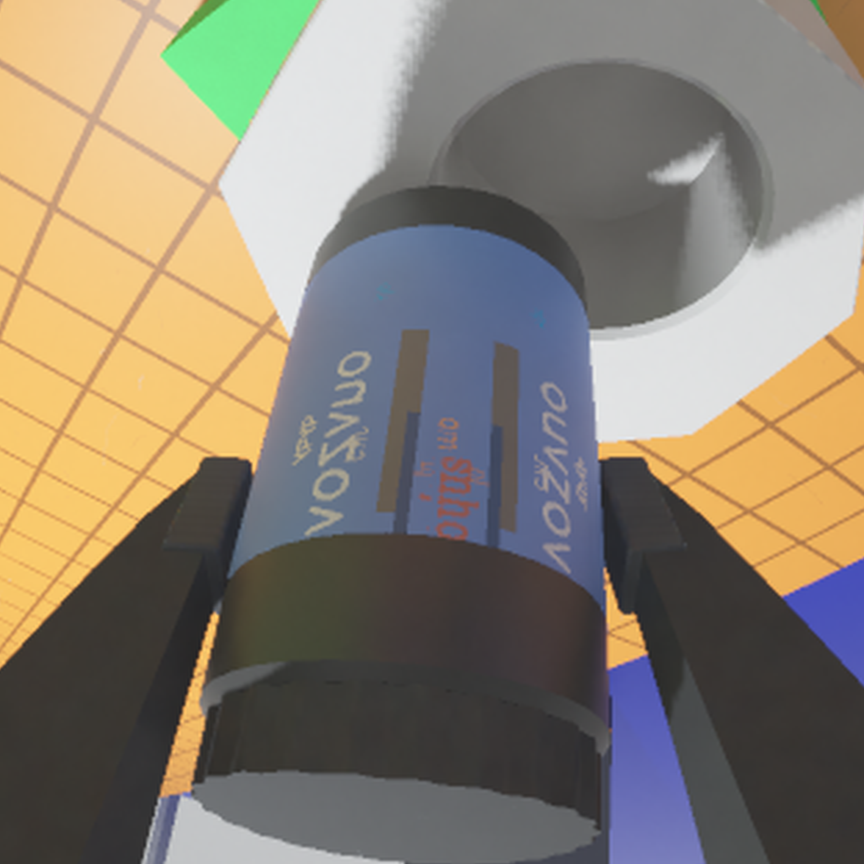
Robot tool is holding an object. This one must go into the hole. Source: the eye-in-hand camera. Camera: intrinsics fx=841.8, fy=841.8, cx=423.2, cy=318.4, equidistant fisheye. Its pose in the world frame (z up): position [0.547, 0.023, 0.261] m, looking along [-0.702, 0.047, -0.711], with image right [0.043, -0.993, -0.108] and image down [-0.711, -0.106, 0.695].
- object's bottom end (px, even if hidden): (447, 295)
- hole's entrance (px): (601, 216)
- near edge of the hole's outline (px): (614, 67)
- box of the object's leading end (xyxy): [320, 189, 575, 382]
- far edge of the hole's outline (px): (588, 334)
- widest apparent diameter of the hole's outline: 330 px
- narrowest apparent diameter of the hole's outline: 266 px
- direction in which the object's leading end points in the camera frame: [0.08, -0.68, 0.73]
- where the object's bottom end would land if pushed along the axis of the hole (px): (449, 276)
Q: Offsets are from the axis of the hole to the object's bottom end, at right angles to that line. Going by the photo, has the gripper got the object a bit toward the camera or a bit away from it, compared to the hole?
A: A bit away from the camera, 18.4 mm.
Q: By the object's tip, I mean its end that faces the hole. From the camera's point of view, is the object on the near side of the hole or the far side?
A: The far side.
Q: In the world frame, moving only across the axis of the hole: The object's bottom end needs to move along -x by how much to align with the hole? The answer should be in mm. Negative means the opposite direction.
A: -21.5
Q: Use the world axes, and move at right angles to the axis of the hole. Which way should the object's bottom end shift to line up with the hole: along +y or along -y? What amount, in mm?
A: -y, 31.2 mm
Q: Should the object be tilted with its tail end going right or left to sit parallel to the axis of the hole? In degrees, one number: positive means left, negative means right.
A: 1
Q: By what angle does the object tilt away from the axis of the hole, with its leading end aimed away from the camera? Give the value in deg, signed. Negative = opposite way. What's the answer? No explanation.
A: 1
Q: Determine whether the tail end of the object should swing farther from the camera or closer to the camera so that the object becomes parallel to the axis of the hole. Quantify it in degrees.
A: farther, 1 degree
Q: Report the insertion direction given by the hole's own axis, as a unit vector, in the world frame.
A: [0.00, 0.00, -1.00]
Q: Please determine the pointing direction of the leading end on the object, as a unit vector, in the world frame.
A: [-0.02, 0.02, -1.00]
